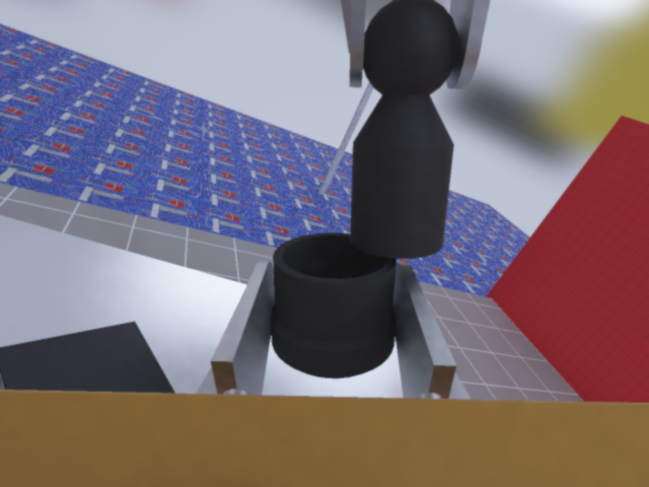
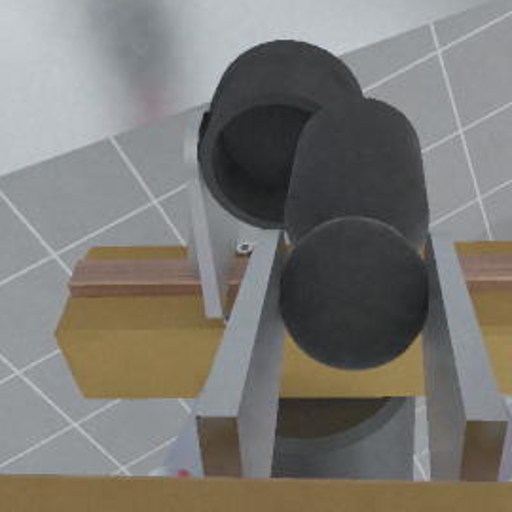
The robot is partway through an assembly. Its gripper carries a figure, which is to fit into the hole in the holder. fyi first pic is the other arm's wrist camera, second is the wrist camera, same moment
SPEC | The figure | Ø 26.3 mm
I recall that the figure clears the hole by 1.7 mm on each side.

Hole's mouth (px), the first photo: [334, 254]
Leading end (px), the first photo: [395, 242]
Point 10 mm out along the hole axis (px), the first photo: [335, 221]
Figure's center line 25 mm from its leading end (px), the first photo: [401, 154]
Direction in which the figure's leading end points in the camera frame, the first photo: [-0.01, 0.94, 0.33]
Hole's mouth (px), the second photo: [279, 166]
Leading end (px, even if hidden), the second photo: [359, 154]
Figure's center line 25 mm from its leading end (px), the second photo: [357, 212]
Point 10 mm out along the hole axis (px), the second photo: [275, 189]
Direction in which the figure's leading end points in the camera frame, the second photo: [0.01, -0.49, 0.87]
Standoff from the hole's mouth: 2 mm
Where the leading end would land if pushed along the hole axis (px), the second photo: [359, 149]
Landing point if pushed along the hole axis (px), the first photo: [394, 250]
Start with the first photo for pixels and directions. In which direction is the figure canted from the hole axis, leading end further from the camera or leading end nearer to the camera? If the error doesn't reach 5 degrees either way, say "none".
none
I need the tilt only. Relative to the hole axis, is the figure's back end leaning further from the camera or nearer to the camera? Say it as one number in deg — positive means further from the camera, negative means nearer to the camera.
3
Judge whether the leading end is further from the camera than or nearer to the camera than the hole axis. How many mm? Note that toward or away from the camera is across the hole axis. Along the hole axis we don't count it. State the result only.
5 mm further
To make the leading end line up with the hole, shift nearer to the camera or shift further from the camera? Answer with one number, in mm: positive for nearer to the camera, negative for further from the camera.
5
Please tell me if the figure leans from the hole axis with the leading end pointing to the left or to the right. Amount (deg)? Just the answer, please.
1 degree right
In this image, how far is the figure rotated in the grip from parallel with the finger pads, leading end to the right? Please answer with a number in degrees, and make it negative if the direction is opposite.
1
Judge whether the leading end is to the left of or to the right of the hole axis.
Right
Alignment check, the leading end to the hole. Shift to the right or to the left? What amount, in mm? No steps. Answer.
17 mm left
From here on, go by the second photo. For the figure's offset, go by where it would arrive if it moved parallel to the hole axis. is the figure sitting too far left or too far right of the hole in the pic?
too far right
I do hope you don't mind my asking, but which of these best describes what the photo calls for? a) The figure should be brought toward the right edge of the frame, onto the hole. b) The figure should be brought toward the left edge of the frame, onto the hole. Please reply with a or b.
b
